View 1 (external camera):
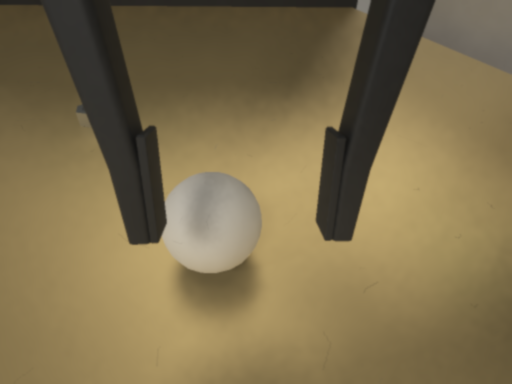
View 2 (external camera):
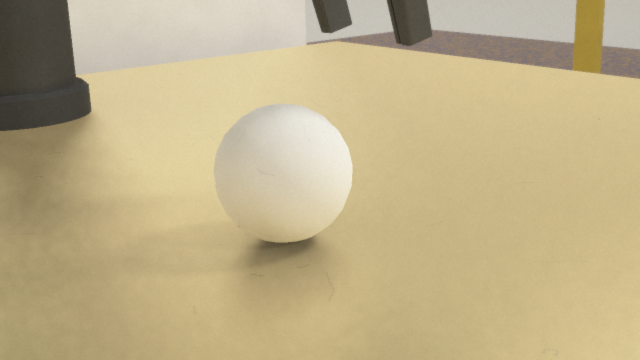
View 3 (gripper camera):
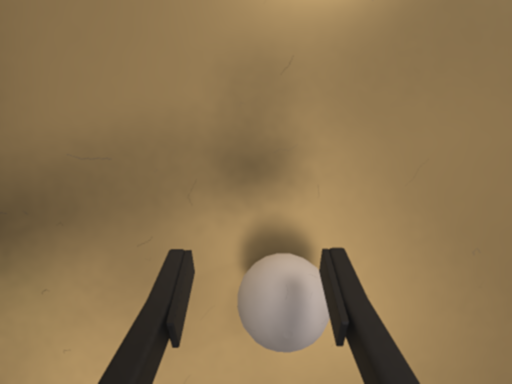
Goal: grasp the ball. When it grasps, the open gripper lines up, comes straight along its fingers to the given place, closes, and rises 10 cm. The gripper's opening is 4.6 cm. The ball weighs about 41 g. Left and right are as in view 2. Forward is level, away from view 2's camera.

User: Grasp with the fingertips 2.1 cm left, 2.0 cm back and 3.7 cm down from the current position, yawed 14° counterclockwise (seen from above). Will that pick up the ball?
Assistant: No
